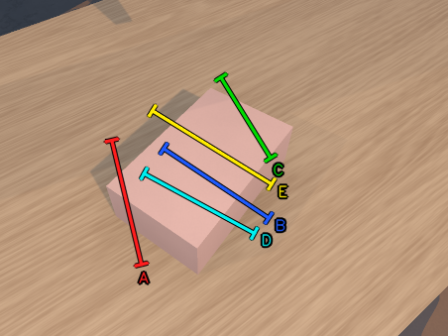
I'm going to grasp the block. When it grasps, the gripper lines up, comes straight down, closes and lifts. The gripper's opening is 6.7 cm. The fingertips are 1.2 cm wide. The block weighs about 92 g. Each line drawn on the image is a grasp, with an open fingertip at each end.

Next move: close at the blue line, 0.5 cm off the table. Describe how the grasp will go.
It's held firmly, and lifts cleanly.
